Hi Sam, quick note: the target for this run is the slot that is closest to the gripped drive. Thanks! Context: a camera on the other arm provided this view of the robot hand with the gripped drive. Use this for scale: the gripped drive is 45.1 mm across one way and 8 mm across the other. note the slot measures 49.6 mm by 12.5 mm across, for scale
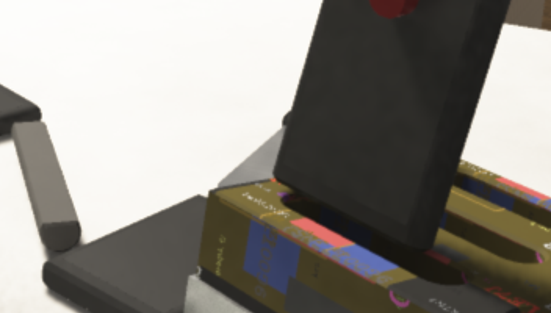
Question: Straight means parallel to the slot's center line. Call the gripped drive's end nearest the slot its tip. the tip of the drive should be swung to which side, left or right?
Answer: right
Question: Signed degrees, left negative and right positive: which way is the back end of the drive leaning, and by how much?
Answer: +6°
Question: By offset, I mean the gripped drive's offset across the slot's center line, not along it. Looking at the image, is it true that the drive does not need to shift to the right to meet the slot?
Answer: No
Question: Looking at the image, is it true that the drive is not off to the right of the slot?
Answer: Yes
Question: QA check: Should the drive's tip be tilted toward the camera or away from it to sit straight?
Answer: The tip should be tilted 7° away from the camera.
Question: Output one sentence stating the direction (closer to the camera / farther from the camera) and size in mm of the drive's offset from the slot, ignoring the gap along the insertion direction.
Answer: The drive is 5 mm farther from the camera.
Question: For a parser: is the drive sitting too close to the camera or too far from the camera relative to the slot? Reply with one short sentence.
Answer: It is too far from the camera.
